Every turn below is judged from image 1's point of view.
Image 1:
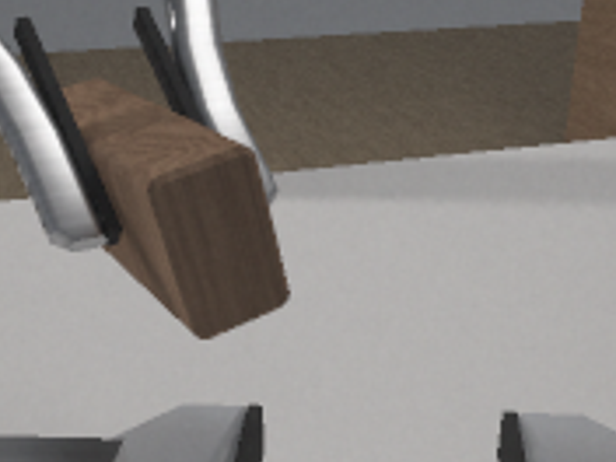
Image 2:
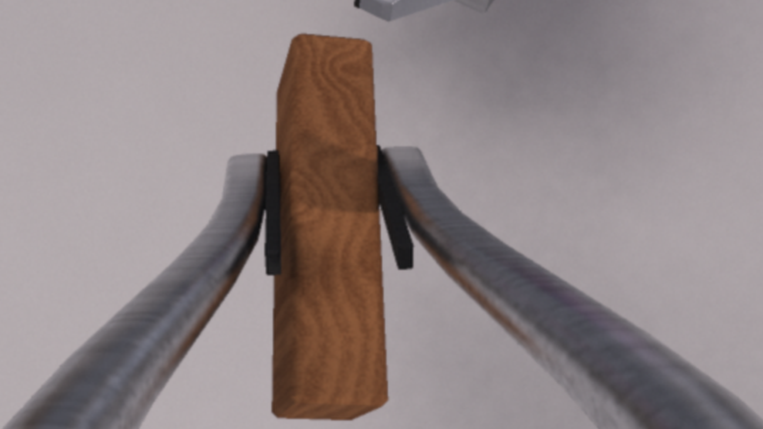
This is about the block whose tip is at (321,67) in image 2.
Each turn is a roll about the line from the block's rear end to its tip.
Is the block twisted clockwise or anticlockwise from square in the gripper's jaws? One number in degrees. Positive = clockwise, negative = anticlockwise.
-10
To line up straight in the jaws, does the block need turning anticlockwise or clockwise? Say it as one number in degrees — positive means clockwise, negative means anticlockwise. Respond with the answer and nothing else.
10
